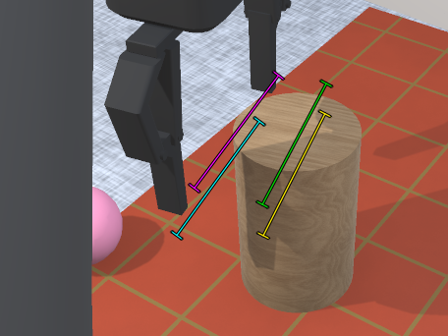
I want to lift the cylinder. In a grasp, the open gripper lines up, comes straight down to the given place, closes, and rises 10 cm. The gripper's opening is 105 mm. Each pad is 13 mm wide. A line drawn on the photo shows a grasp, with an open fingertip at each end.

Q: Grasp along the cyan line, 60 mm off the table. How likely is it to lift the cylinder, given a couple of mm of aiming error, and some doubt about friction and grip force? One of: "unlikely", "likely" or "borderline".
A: unlikely
